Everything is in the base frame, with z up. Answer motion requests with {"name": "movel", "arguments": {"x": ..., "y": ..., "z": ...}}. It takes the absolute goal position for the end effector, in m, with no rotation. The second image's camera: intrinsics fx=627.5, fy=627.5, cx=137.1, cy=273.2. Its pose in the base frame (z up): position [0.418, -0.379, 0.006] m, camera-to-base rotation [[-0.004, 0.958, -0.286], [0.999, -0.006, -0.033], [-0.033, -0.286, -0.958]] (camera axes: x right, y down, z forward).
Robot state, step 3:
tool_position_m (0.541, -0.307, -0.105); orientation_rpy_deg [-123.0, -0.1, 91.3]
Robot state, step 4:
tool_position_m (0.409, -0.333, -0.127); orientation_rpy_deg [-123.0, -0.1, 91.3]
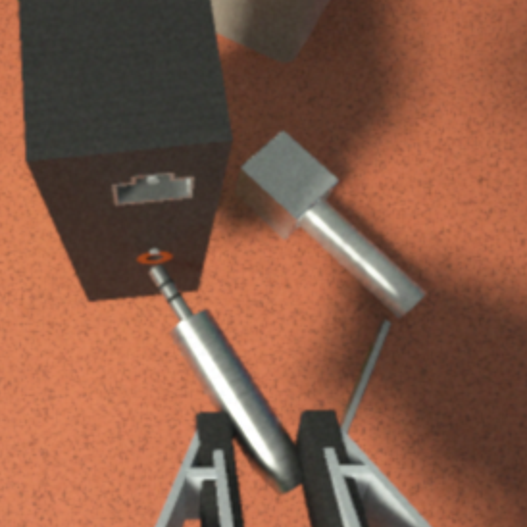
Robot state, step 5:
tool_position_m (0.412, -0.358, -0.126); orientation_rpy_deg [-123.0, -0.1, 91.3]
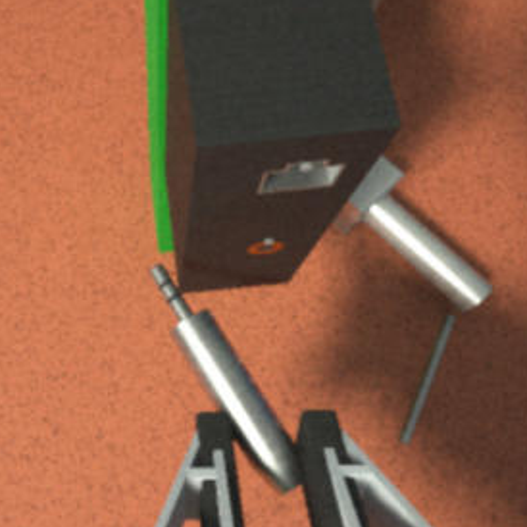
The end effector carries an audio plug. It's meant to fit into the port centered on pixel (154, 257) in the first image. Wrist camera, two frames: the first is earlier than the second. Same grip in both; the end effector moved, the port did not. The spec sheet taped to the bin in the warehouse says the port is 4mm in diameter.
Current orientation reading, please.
[-123.0, -0.1, 91.3]

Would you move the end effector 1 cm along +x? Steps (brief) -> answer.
Now at (0.412, -0.358, -0.126)
Move by (0.010, 0.000, 0.000)
x: 0.412 + 0.010 = 0.422
y: -0.358 + 0.000 = -0.358
z: -0.126 + 0.000 = -0.126
Answer: {"name": "movel", "arguments": {"x": 0.422, "y": -0.358, "z": -0.126}}
